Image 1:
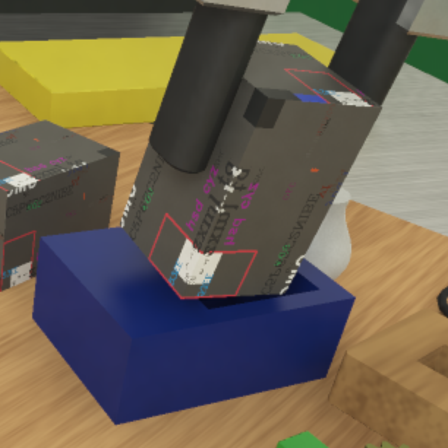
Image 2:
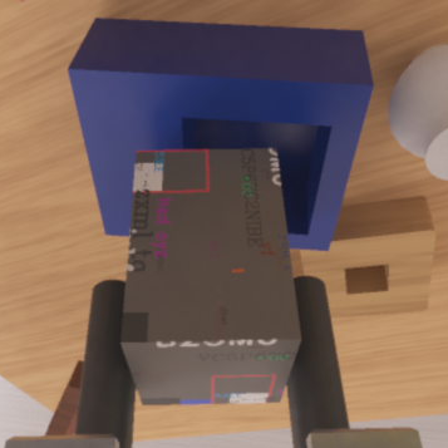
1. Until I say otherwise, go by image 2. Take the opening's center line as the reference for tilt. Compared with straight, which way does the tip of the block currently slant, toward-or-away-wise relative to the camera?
Toward the camera
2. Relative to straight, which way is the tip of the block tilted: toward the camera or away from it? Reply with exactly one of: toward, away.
toward
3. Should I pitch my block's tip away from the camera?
Yes.
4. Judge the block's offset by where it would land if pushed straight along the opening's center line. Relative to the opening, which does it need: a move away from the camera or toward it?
toward
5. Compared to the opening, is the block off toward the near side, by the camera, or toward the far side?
Toward the far side, 3.1 mm.
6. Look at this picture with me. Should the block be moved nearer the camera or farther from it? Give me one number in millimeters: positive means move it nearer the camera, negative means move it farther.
+3.1 mm
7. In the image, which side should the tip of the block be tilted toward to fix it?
Right
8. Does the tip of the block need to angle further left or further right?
Further right
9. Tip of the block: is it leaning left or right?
Left.
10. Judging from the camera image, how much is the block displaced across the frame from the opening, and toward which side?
11.8 mm toward the left
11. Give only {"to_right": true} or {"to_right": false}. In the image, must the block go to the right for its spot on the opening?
{"to_right": true}
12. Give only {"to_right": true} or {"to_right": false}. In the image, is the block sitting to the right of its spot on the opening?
{"to_right": false}
